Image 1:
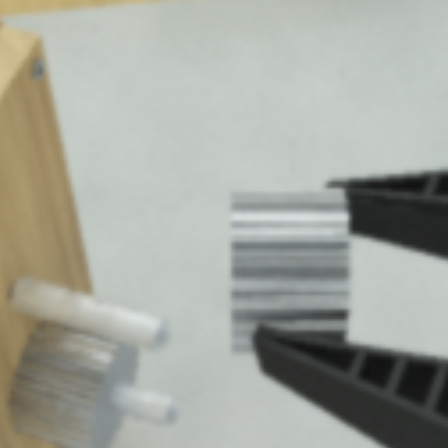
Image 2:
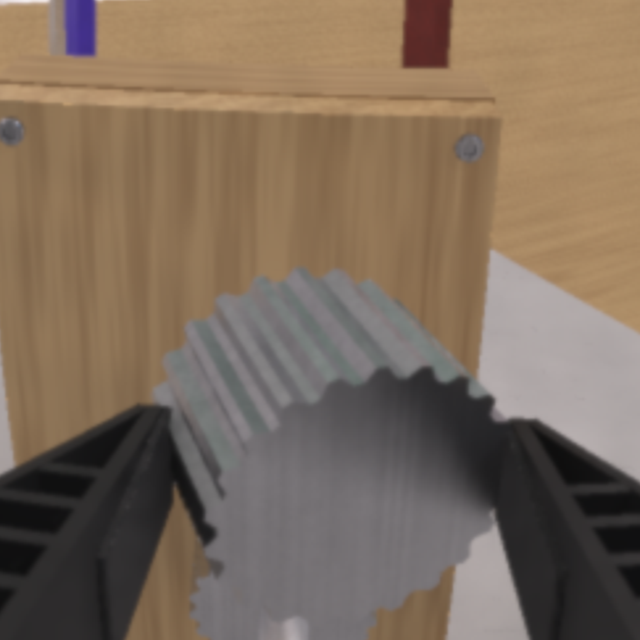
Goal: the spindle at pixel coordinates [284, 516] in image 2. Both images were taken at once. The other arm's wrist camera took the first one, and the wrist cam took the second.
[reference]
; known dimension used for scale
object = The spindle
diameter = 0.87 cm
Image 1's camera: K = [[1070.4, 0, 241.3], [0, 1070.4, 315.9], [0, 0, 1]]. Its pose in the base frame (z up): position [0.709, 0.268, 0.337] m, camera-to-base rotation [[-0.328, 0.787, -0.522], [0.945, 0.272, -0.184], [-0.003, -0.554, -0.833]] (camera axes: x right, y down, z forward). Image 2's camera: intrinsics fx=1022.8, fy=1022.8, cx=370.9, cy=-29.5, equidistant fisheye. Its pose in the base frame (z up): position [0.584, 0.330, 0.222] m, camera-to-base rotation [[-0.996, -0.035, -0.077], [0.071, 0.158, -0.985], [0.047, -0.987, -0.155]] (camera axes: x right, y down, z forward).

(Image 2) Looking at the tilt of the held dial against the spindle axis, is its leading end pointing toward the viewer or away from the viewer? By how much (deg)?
0°
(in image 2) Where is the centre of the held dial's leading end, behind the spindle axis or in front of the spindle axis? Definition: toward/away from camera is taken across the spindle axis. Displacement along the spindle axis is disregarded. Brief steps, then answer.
Image 2: leading end at (291, 394), spindle at (284, 516)
Image 1: leading end at (231, 271), spindle at (167, 337)
Let g be the gap along the axis, d the offset away from image 2's camera, and s the offset to the right in image 2
s ≈ 0.9 mm
In image 2 it looks -15.3 mm out along the axis: 0.64 g + 0.77 d = -15.3
In image 1 it looks 9.1 mm out along the axis: 0.97 g + 0.21 d + 0.12 s = 9.1
Solving: g = 16.5 mm, d = -33.6 mm
Final answer: in front
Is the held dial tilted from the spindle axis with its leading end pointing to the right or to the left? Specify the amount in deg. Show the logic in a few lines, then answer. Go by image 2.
Leading end at (291, 394)
20 mm back along its center line: (354, 487)
If it were straight, that would be at (292, 493)
The difference has a component of 62.8 px to the right
At about 9.45 px/mm, that's 62.8 / 9.45 = 6.6 mm
Its tail end leans asin(6.6 / 20) = 19° that way, so its leading end points to the left
Final answer: left, 19°
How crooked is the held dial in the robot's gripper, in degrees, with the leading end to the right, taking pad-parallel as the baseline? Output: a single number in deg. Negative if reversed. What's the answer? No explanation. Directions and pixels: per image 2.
-23
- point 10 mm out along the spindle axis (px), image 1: (206, 348)
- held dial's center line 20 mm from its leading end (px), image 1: (325, 271)
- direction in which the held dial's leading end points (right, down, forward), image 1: [-1.00, 0.00, 0.00]
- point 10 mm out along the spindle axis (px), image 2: (284, 558)
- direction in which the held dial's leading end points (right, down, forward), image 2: [-0.40, -0.16, 0.90]
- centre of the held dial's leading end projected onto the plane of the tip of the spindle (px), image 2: (291, 330)
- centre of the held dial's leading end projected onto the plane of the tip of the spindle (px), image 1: (159, 251)
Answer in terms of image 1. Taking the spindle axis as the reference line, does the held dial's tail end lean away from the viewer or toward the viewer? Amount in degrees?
away, 11°
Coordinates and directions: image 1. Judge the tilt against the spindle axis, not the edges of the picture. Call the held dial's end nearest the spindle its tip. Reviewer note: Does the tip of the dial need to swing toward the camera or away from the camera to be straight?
The tip needs to swing 11° away from the camera.
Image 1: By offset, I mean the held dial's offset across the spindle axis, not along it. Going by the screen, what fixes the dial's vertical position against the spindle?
Bring it lower
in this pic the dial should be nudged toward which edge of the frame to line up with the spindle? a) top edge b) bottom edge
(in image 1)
b
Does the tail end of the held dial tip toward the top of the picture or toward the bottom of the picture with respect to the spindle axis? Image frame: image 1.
up
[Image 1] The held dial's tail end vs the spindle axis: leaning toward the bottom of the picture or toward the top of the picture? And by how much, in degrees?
up, 16°
